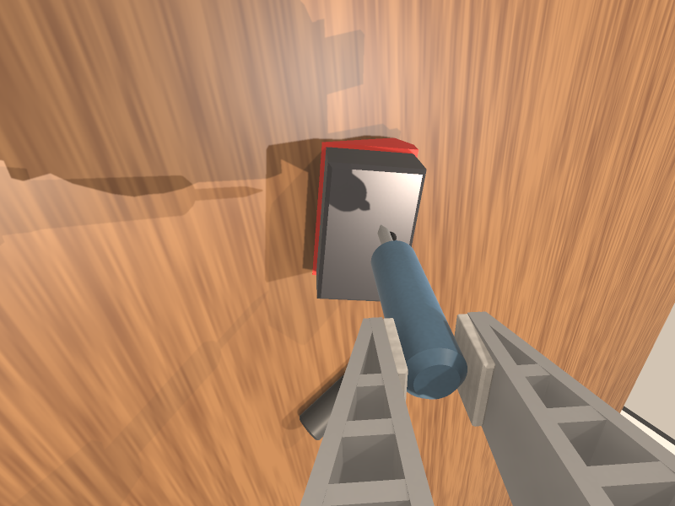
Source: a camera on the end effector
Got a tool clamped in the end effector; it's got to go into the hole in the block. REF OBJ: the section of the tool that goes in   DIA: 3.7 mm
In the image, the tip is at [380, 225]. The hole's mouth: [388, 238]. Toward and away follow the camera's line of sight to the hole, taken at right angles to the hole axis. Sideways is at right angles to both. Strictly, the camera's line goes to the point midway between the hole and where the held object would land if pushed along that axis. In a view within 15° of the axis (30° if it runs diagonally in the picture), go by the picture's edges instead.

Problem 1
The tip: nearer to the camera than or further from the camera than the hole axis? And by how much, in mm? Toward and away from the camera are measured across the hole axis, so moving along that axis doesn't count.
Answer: 10 mm nearer
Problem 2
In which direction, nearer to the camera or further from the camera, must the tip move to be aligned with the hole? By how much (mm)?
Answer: 10 mm further
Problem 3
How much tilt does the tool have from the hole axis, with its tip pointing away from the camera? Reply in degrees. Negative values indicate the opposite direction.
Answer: 0
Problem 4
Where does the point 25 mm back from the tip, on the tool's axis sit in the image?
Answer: [394, 263]
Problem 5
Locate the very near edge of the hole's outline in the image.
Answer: [386, 232]
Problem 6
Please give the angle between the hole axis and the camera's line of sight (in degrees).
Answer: 28
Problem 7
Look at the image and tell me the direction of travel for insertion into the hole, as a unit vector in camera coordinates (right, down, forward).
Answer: [-0.05, -0.47, 0.88]
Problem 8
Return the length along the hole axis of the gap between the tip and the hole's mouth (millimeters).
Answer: 9
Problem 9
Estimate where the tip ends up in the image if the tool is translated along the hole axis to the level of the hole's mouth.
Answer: [377, 214]
